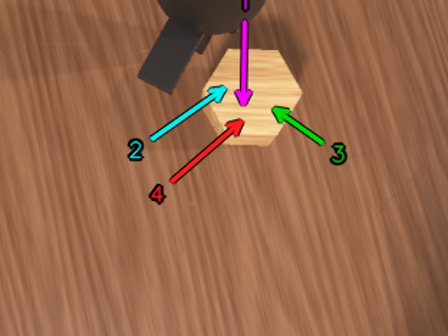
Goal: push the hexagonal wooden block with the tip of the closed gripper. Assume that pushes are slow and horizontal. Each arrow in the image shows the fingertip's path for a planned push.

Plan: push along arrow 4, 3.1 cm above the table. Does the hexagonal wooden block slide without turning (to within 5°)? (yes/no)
no
